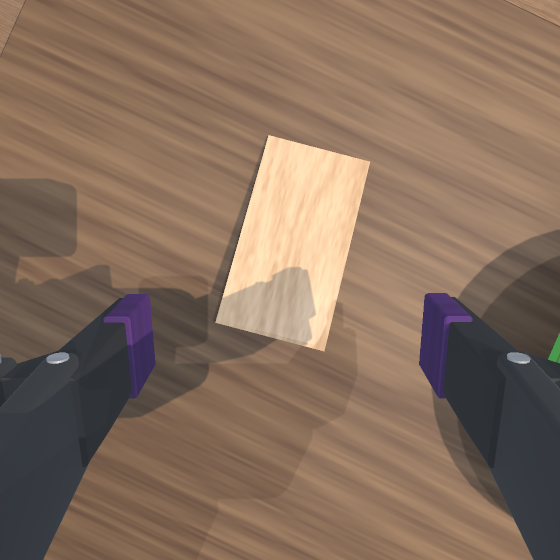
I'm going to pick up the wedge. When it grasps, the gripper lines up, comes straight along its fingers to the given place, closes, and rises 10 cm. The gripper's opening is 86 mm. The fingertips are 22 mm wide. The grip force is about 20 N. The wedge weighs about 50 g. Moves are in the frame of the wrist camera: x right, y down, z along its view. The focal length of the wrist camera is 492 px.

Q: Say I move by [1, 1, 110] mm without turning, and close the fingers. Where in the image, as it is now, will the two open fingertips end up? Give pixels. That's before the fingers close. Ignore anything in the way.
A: [206, 311] and [364, 311]

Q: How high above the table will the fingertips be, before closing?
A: 9 mm

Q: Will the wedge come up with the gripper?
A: Yes.
